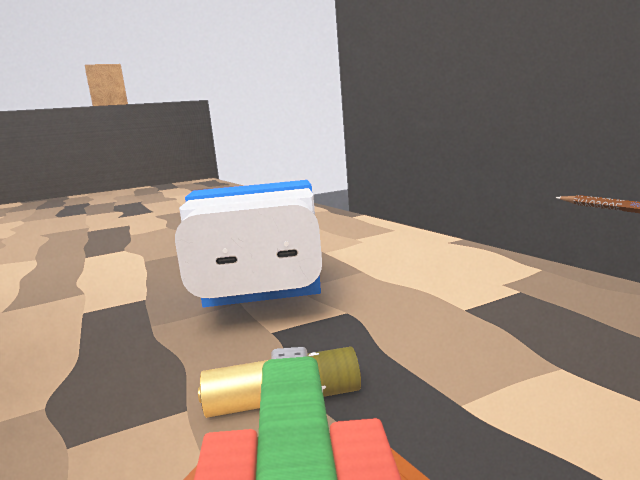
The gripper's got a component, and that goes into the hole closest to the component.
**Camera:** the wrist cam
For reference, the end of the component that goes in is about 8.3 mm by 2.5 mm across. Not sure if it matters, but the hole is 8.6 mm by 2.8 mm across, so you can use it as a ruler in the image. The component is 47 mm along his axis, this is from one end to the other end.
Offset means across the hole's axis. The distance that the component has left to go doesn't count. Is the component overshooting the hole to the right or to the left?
left
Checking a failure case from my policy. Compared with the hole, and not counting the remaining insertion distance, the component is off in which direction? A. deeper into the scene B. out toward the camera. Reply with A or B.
A
